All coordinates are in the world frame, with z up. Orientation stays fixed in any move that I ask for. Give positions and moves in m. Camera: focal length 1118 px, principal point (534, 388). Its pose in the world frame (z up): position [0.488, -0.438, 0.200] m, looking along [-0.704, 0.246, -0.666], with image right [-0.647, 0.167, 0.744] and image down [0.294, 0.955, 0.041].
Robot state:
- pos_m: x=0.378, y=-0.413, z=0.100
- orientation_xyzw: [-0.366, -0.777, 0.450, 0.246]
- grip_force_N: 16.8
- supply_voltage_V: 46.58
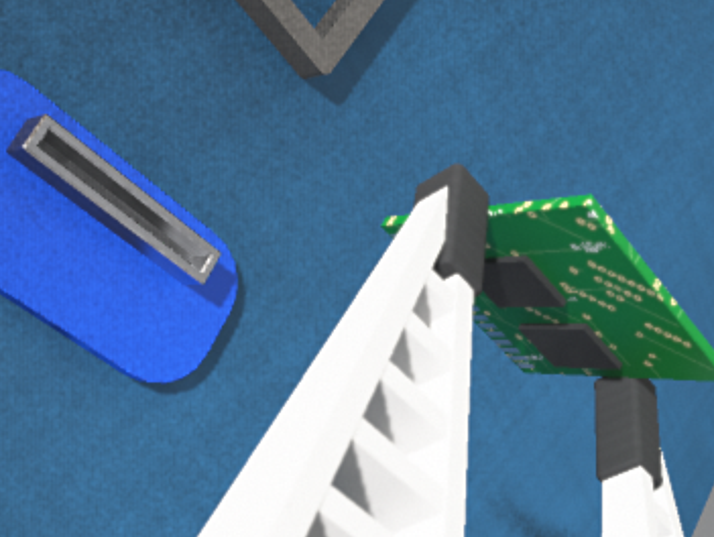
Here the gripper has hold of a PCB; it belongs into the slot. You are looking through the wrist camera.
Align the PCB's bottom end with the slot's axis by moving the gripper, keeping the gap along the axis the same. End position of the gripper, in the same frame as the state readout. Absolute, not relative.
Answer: x=0.386, y=-0.433, z=0.100
